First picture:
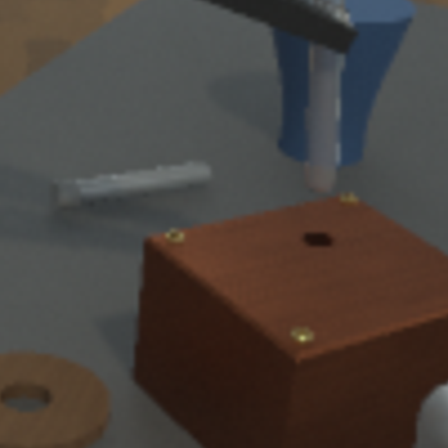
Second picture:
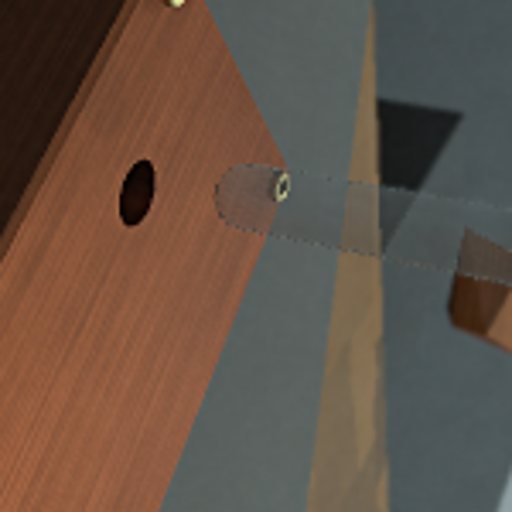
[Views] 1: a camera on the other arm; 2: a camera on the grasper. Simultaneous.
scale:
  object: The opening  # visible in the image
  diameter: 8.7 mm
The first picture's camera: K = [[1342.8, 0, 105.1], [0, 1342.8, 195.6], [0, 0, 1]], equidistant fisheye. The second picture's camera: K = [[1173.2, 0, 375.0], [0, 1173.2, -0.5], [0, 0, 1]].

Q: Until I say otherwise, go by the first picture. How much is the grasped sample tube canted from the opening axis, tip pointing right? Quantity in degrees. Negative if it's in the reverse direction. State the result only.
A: 5

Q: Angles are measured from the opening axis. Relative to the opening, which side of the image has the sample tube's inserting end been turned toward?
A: Right

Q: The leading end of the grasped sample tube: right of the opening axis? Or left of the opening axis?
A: left

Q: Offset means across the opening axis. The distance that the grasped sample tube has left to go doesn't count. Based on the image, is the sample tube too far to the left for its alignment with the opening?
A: Yes

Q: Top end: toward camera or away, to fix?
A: toward

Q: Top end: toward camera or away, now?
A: away
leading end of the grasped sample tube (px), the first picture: [320, 191]
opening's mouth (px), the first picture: [317, 239]
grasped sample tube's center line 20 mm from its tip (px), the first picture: [323, 116]
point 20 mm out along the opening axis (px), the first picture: [328, 168]
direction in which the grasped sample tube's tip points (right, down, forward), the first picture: [0.01, 0.93, 0.36]
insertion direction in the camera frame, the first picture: [-0.06, 0.90, 0.43]
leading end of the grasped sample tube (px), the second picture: [219, 191]
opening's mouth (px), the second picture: [137, 193]
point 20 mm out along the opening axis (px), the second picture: [280, 224]
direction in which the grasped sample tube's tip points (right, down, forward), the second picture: [-0.90, -0.09, 0.42]
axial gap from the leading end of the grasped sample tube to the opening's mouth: 1.2 cm
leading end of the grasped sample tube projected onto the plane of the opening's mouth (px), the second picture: [133, 173]
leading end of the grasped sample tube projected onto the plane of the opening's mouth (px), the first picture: [313, 233]
